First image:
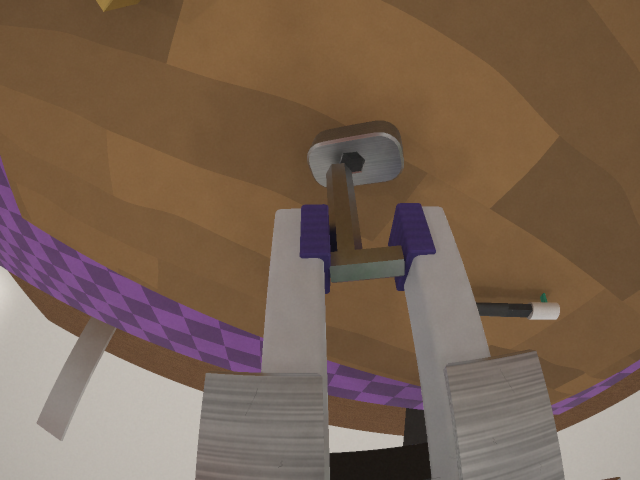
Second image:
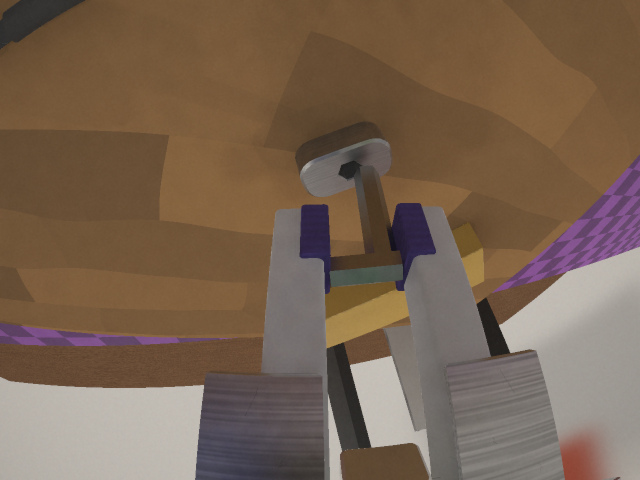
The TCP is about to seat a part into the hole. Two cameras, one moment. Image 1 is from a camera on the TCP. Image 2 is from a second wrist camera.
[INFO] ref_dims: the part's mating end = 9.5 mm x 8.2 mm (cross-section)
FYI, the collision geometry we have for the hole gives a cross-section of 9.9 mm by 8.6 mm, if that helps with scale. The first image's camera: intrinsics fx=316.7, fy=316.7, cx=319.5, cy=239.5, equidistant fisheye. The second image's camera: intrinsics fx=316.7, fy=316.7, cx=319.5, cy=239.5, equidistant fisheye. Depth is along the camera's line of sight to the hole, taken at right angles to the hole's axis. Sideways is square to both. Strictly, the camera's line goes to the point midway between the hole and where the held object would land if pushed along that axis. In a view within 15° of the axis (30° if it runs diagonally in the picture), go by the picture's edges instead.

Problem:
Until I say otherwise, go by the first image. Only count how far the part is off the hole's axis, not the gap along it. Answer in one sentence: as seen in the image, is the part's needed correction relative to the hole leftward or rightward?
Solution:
Its needed correction is rightward.
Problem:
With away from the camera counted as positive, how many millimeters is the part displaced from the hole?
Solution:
2.4 mm
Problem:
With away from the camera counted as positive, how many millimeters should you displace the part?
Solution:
-2.4 mm
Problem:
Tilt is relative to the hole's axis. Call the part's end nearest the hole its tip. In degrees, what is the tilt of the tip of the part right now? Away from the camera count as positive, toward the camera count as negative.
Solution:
-3°
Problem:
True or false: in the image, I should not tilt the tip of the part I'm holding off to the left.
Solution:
True
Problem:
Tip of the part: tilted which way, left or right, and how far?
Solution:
12° to the left
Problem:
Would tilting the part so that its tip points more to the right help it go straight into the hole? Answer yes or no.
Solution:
yes
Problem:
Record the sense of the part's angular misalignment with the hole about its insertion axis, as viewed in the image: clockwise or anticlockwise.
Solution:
clockwise
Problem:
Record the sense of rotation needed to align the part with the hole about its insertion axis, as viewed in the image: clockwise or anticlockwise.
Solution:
anticlockwise
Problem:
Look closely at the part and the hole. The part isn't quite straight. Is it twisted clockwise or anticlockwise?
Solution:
clockwise
